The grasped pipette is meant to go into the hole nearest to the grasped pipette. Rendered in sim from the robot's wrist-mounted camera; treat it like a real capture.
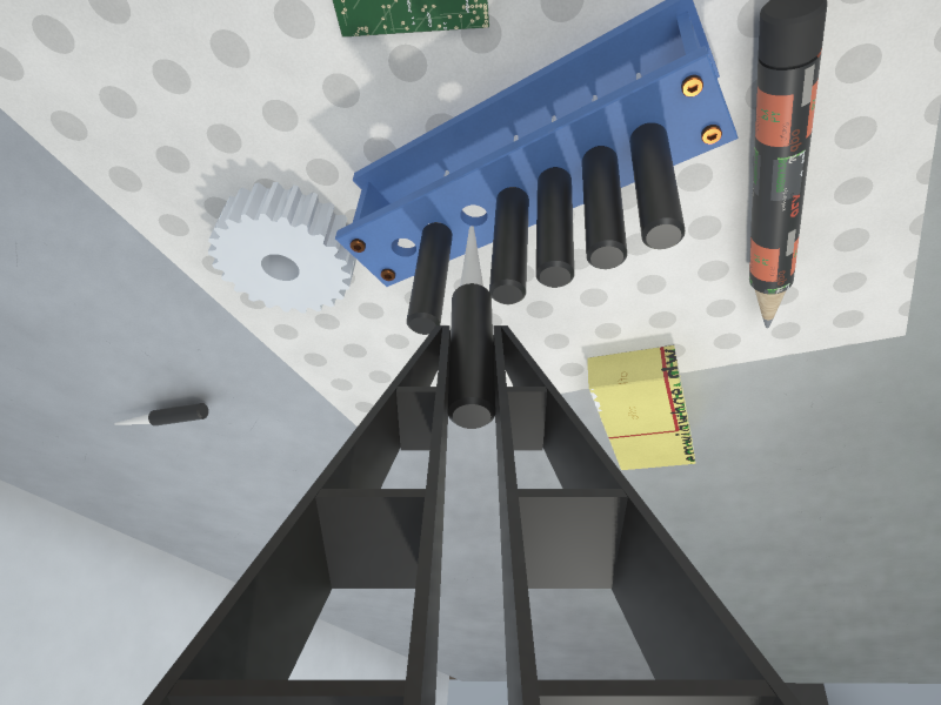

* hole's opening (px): [473, 215]
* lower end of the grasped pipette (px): [471, 228]
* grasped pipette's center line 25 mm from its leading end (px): [471, 282]
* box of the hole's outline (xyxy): [460, 205, 487, 226]
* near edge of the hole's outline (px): [475, 205]
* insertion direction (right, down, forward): [0.08, -0.80, 0.59]
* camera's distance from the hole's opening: 19.5 cm
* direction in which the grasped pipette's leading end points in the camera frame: [0.00, -0.69, 0.72]
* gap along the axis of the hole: 15 mm
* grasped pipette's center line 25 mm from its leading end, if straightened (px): [464, 294]
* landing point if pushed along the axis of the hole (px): [475, 192]

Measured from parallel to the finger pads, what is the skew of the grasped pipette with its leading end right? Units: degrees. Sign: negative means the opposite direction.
0

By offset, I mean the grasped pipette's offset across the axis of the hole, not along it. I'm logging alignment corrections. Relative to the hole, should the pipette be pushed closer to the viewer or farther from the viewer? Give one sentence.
It should be pushed farther from the viewer.

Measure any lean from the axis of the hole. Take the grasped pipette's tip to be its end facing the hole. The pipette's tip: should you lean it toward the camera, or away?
toward

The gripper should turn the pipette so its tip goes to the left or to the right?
So the tip goes to the right.

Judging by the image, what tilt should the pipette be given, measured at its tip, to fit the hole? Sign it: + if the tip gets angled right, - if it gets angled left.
3°
